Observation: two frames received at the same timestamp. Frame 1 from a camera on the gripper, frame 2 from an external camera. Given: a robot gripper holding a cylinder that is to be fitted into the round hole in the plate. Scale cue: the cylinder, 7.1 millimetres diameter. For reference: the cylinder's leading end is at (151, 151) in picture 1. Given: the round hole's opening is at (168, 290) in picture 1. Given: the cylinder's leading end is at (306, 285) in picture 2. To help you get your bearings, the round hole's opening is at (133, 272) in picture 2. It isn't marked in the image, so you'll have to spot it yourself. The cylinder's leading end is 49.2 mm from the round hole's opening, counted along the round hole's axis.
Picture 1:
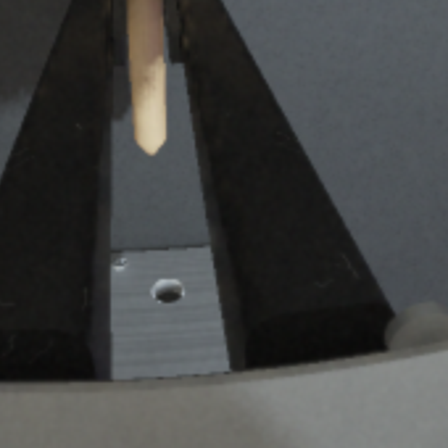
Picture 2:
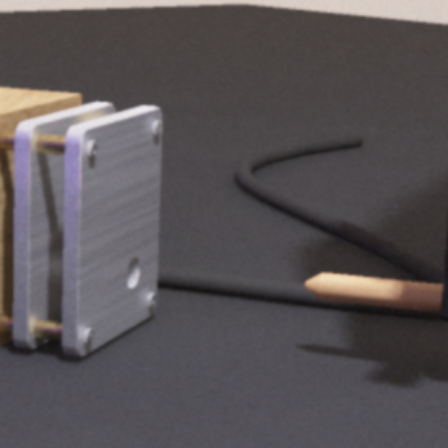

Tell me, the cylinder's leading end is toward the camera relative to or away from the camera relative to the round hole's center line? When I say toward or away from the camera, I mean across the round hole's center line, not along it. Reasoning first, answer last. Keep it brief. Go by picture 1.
Picture 1: leading end at (151, 151), round hole at (168, 290)
Picture 2: leading end at (306, 285), round hole at (133, 272)
Let g be the gap along the axis, d the offset away from picture 1's camera, and s the offset to the right in picture 1
s ≈ -1.7 mm
In picture 1 it looks 31.6 mm out along the axis: 0.67 g + 0.74 d = 31.6
In picture 2 it looks -2.3 mm across the axis (down is positive): 0.97 d + 0.25 s = -2.3
Solving: g = 49.3 mm, d = -1.9 mm
Answer: Toward
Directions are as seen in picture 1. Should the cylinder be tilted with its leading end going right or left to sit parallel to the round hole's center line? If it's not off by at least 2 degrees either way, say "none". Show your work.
Leading end at (151, 151)
30 mm back along its center line: (145, 36)
If it were straight, that would be at (143, 34)
The difference has a component of 2.2 px right
At about 4.88 px/mm, that's 2.2 / 4.88 = 0.5 mm
Its tail end leans asin(0.5 / 30) = 1° that way, so its leading end points left
Answer: none
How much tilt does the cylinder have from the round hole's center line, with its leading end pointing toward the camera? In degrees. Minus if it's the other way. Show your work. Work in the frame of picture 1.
Leading end at (151, 151)
30 mm back along its center line: (145, 36)
If it were straight, that would be at (143, 34)
The difference has a component of 1.8 px toward the camera
At about 2.3 px/mm, that's 1.8 / 2.3 = 0.8 mm
Its tail end leans asin(0.8 / 30) = 2° that way, so its leading end points away from the camera
Answer: -2
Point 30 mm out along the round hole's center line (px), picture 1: (162, 208)
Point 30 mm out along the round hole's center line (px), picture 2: (235, 284)
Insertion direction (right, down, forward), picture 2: [-0.91, -0.12, 0.39]
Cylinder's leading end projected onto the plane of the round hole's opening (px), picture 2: (136, 263)
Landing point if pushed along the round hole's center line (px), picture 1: (162, 296)
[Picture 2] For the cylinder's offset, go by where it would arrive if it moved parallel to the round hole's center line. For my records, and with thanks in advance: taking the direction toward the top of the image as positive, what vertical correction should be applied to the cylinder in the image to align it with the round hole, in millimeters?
-2.3 mm
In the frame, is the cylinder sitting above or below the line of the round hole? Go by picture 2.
Above
